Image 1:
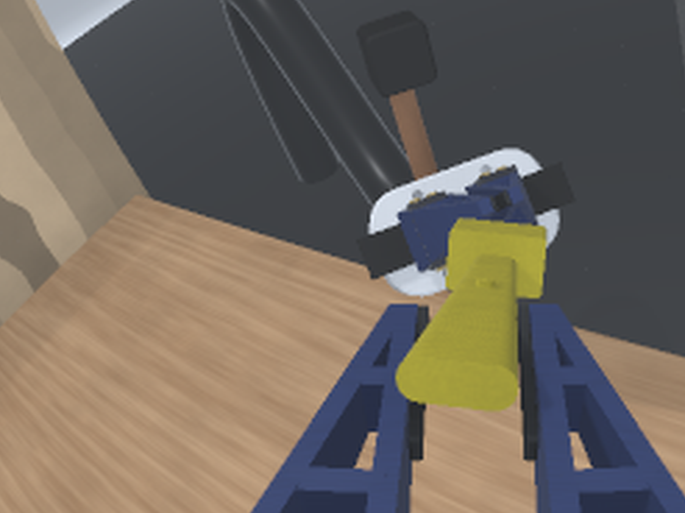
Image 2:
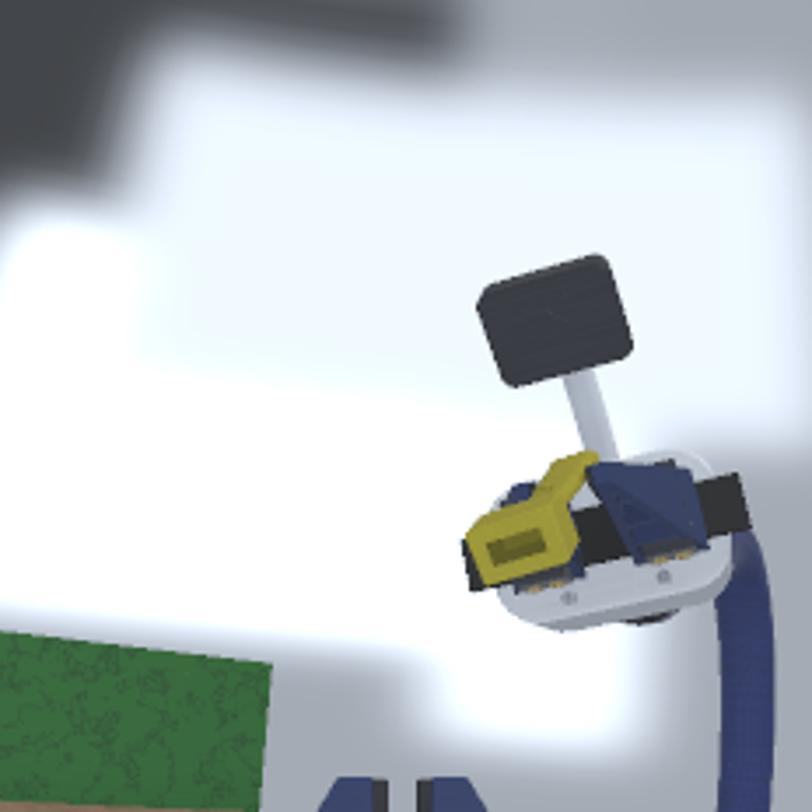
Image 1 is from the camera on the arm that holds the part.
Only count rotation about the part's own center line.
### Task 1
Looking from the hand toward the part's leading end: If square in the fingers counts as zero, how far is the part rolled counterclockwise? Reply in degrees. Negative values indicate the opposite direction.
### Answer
-4.7
